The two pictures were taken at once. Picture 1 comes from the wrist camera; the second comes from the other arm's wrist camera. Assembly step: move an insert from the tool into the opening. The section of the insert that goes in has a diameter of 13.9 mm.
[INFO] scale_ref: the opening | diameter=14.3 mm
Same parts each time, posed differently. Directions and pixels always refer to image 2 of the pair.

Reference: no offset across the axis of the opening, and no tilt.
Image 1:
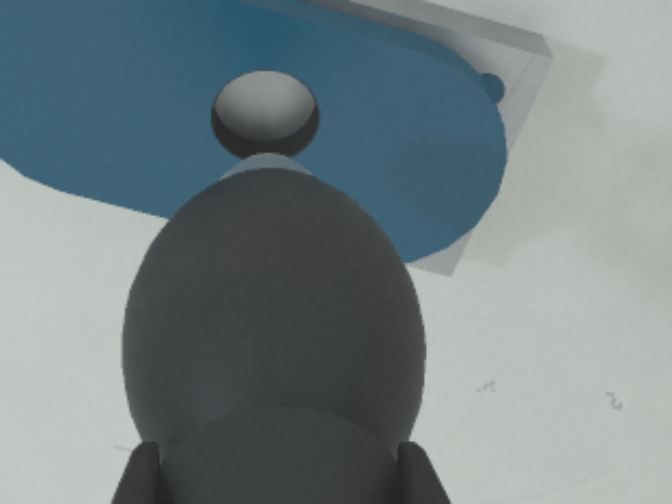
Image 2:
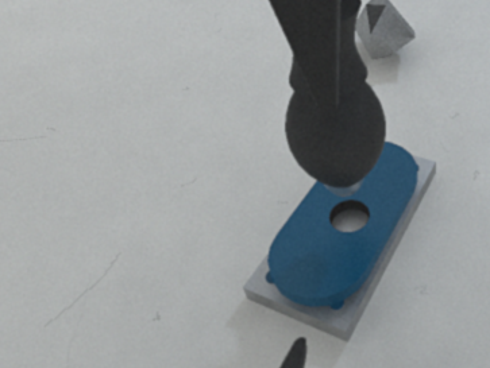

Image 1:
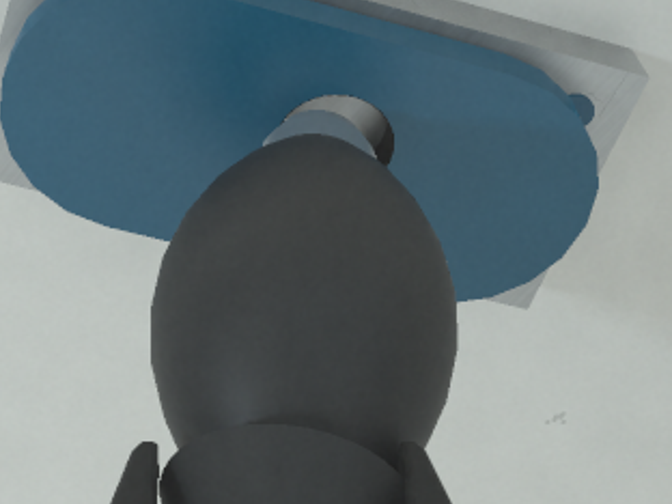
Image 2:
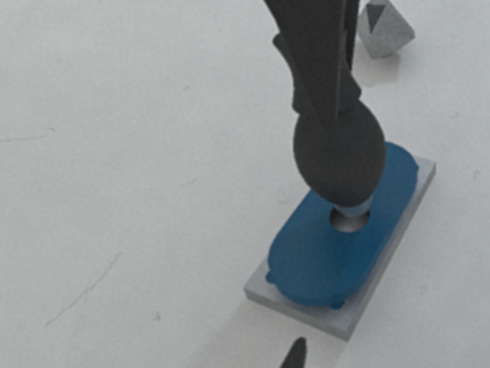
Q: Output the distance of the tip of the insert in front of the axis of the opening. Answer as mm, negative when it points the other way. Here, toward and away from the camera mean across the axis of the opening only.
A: -1.3

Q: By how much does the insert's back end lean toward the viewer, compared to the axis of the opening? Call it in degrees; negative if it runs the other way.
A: -10
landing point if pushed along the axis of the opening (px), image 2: (356, 211)

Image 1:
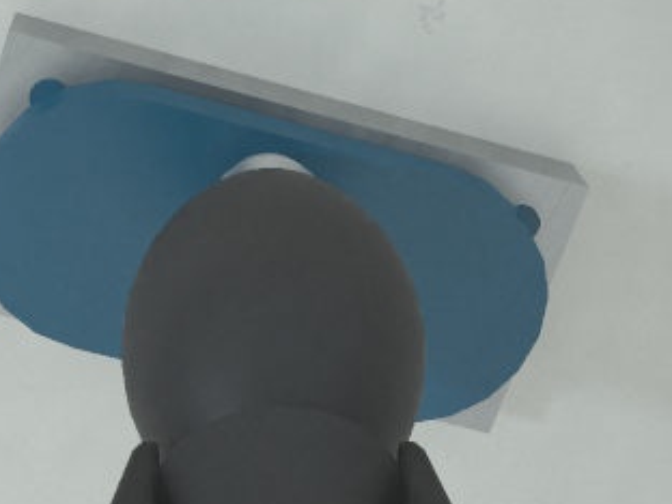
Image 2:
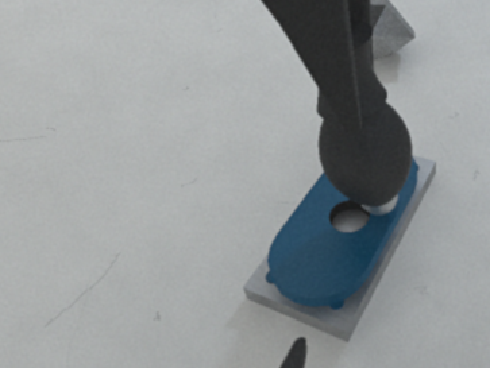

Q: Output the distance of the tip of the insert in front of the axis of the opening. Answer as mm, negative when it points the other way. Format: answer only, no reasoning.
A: -0.6

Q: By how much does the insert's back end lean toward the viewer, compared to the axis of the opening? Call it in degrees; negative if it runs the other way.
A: -5
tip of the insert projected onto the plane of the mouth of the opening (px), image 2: (381, 209)
